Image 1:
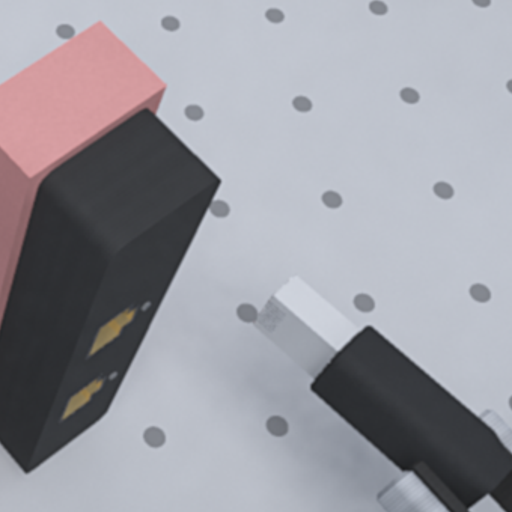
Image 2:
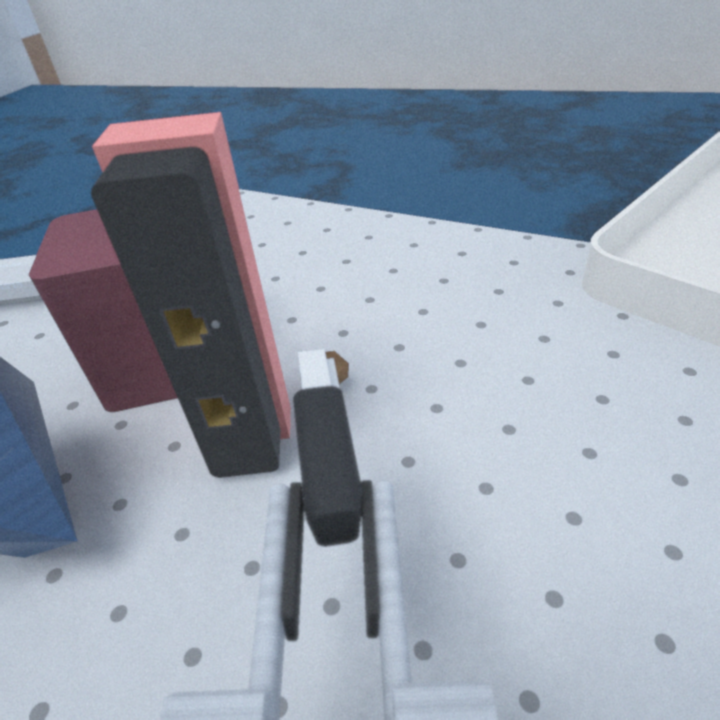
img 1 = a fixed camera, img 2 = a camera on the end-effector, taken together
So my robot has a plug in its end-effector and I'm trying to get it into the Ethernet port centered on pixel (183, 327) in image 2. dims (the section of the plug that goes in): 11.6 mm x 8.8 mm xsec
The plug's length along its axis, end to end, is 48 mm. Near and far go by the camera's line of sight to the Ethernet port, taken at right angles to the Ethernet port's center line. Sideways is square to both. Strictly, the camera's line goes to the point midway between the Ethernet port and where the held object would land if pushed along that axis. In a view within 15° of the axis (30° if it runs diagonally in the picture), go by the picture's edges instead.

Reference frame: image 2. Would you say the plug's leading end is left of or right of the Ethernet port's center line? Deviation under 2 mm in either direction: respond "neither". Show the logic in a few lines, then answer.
Tip at (312, 367), Ethernet port at (183, 327)
Gap along the axis ≈ 11.1 mm
Pushed straight in, it lands at (312, 340)
Its miss has a component of 129.0 px right
Scale that way ≈ 3.8 px/mm
Offset = 129.0 / 3.8 = 33.9 mm
=> right
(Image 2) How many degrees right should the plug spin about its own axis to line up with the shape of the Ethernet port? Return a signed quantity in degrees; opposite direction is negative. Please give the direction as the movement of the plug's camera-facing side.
-5
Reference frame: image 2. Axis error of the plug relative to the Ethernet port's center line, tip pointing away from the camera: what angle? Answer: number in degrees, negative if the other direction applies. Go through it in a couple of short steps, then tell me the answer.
If it were straight, the plug would be seen about 42° from end-on
It's seen about 41° from end-on
Its back end leans 42 - 41 = 1° towards the camera, so its tip points away from the camera
=> +1
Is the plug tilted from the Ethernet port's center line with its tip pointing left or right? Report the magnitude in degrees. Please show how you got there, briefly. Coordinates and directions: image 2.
Tip at (312, 367)
30 mm back along its center line: (326, 457)
If it were straight, that would be at (314, 458)
The difference has a component of 11.7 px right
At about 4.55 px/mm, that's 11.7 / 4.55 = 2.6 mm
Its back end leans asin(2.6 / 30) = 5° that way, so its tip points left
=> 5 deg left
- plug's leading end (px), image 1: (273, 299)
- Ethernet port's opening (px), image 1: (109, 331)
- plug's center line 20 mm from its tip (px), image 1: (360, 375)
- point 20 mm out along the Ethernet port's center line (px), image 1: (189, 418)
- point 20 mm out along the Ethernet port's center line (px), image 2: (169, 379)
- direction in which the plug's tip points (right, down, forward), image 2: [-0.17, -0.64, 0.75]
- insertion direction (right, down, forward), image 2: [-0.08, -0.65, 0.75]
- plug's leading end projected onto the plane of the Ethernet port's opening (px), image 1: (230, 256)
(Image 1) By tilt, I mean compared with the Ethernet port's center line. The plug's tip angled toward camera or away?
toward
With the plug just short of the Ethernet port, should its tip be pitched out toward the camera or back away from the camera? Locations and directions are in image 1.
Back away from the camera
